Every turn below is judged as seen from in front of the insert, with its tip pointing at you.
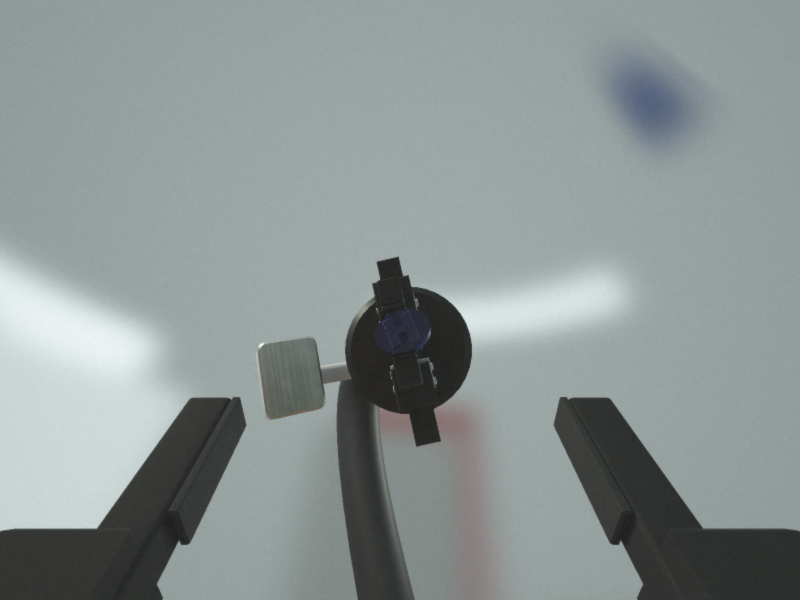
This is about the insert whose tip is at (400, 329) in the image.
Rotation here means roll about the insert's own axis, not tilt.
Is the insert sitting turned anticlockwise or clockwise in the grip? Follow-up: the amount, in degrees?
10 degrees anticlockwise
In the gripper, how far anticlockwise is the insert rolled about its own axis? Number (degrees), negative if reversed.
10
